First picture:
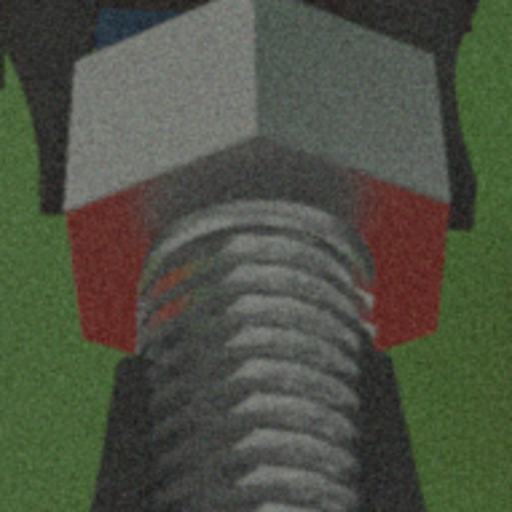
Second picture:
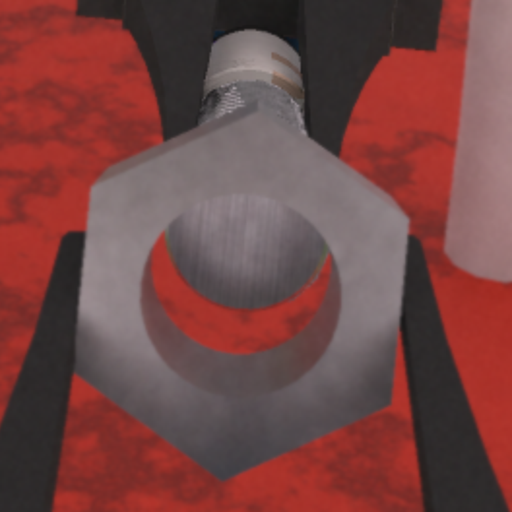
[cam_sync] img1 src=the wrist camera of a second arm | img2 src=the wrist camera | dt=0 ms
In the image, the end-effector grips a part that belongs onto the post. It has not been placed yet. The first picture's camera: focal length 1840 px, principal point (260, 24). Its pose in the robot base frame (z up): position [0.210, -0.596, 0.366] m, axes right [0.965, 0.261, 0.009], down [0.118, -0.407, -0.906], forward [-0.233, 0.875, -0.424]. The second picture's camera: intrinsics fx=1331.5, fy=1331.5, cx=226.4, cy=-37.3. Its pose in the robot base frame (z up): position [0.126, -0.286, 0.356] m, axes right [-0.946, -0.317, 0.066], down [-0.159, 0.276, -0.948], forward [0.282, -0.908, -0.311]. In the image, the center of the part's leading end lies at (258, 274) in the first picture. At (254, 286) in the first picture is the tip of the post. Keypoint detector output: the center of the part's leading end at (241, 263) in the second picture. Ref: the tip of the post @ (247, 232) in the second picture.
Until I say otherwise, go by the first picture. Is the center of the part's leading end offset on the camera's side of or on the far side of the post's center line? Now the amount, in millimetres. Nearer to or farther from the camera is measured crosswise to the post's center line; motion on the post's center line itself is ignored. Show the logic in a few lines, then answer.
The first picture: leading end at (258, 274), post at (254, 286)
The second picture: leading end at (241, 263), post at (247, 232)
Let g be the gap along the axis, d the offset away from the first picture's camera, and s the offset to the right in the first picture
s ≈ 0.5 mm
In the first picture it looks 1.2 mm out along the axis: 0.74 g - 0.67 d = 1.2
In the second picture it looks 4.2 mm out along the axis: 0.26 g + 0.96 d - 0.08 s = 4.2
Solving: g = 4.5 mm, d = 3.2 mm
=> 3.2 mm to the far side

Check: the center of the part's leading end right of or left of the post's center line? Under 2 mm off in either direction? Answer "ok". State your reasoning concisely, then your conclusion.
Leading end at (258, 274), post at (254, 286)
Gap along the axis ≈ 4.5 mm
Pushed straight on, it lands at (259, 307)
Its miss has a component of 4.6 px right
Scale that way ≈ 9.87 px/mm
Offset = 4.6 / 9.87 = 0.5 mm
=> ok

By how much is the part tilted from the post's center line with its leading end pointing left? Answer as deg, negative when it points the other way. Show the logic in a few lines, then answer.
Leading end at (258, 274)
20 mm back along its center line: (255, 129)
If it were straight, that would be at (255, 142)
The difference has a component of 0.3 px right
At about 8.95 px/mm, that's 0.3 / 8.95 = 0.0 mm
Its rear end leans asin(0.0 / 20) = 0° that way
=> 0

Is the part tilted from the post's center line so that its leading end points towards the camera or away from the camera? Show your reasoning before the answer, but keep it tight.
Leading end at (258, 274)
20 mm back along its center line: (255, 129)
If it were straight, that would be at (255, 142)
The difference has a component of 13.2 px towards the camera
At about 6.56 px/mm, that's 13.2 / 6.56 = 2.0 mm
Its rear end leans asin(2.0 / 20) = 6° that way, so its leading end points away from the camera
=> Away
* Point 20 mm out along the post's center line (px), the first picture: (251, 149)
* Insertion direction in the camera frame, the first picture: [0.02, 0.64, -0.77]
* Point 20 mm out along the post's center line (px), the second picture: (246, 274)
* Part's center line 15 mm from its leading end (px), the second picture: (240, 286)
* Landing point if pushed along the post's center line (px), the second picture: (241, 254)

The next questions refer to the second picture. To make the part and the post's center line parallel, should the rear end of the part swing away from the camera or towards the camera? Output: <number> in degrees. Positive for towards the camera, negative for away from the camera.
-6

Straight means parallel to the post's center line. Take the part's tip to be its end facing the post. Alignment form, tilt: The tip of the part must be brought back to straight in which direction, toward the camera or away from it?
The tip must be brought back 6° toward the camera.
